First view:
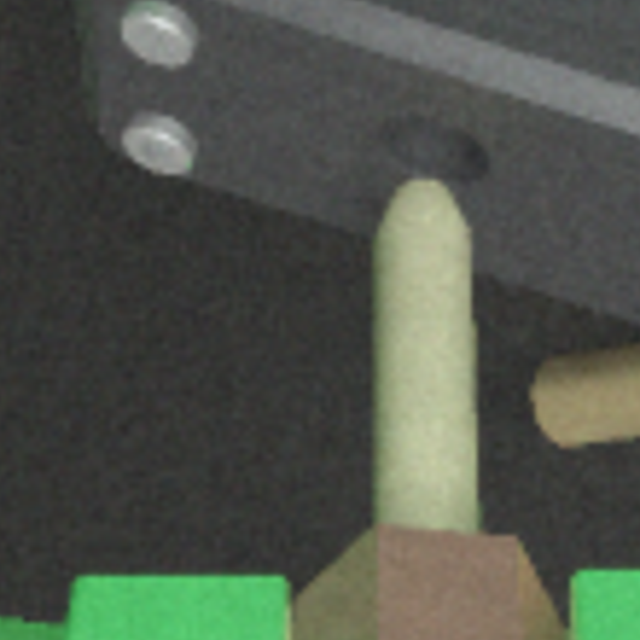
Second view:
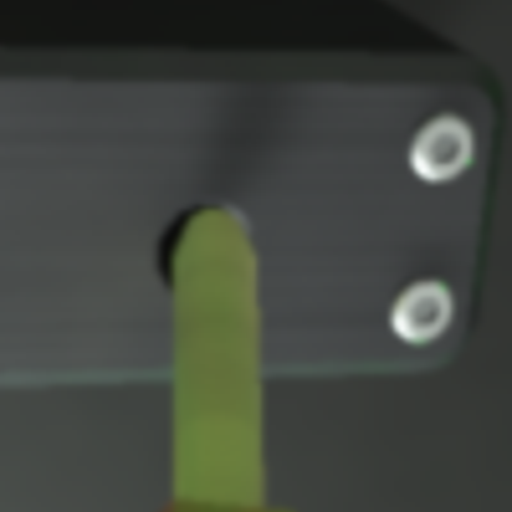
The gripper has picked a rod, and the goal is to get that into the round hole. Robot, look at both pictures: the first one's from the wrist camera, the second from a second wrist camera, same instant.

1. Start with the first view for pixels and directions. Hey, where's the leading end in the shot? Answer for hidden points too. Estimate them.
(422, 205)
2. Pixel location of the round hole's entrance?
(433, 153)
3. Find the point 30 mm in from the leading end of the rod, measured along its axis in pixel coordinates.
(428, 587)
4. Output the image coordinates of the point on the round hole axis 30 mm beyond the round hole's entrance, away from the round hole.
(270, 619)
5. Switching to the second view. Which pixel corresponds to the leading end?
(214, 232)
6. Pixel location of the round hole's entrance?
(204, 252)
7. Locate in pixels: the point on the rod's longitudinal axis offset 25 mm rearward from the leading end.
(218, 497)
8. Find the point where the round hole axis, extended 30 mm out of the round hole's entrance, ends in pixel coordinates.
(366, 415)
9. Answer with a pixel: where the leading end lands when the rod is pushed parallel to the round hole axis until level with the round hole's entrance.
(204, 222)
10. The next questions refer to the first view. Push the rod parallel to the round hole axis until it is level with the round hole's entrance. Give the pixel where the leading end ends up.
(433, 173)
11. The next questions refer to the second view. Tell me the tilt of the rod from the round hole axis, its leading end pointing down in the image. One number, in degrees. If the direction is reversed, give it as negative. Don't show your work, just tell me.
-19
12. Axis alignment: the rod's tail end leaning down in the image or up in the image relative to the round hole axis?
down
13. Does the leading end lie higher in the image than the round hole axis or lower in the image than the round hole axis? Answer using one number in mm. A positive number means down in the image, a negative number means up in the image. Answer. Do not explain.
-2.0
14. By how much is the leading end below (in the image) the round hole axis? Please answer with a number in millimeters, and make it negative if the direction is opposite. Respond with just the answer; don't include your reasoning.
-2.0
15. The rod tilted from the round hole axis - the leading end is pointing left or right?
right
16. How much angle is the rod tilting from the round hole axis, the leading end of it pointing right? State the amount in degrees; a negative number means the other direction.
17
